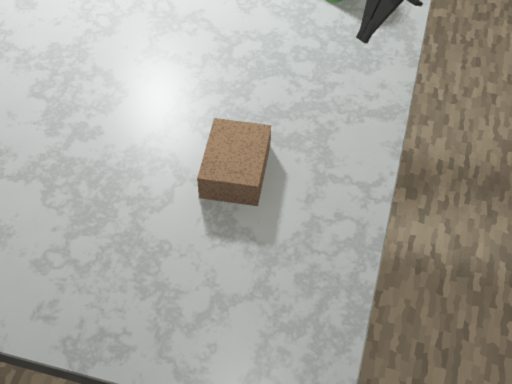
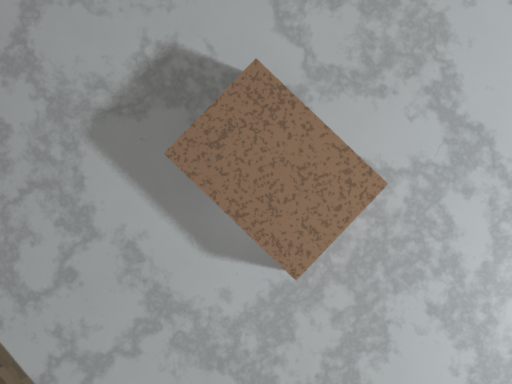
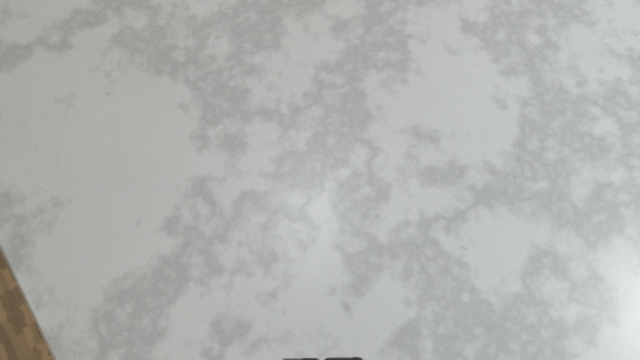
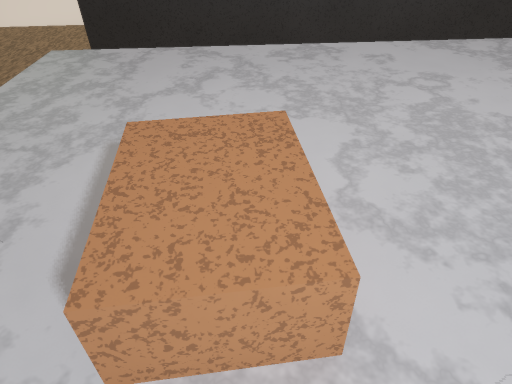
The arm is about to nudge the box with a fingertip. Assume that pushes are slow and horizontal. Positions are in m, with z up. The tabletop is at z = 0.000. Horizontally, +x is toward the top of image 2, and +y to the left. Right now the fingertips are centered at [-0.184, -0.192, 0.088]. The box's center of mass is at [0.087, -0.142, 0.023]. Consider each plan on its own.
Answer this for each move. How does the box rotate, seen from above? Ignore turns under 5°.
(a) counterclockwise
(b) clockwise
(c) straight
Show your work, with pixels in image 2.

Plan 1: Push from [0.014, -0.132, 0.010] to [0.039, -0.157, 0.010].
Center of mass: [274, 171]
Path: [261, 275] to [294, 239]
Looking along the push, its line passes 0.044 m right of the center of mass.
Pushing on the right turns it counterclockwise.
Answer: a

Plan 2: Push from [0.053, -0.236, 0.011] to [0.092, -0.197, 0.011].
Center of mass: [274, 171]
Path: [404, 219] to [350, 165]
Looking along the push, its line passes 0.043 m right of the center of mass.
Pushing on the right turns it counterclockwise.
Answer: a

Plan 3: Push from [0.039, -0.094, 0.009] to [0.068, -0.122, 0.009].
Center of mass: [274, 171]
Path: [207, 239] to [246, 199]
Looking along the push, its line passes 0.001 m left of the center of mass.
That leaves almost no lever to turn it.
Answer: c

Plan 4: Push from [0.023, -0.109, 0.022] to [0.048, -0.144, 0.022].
Center of mass: [274, 171]
Path: [227, 263] to [277, 227]
Looking along the push, its line passes 0.033 m right of the center of mass.
Pushing on the right turns it counterclockwise.
Answer: a
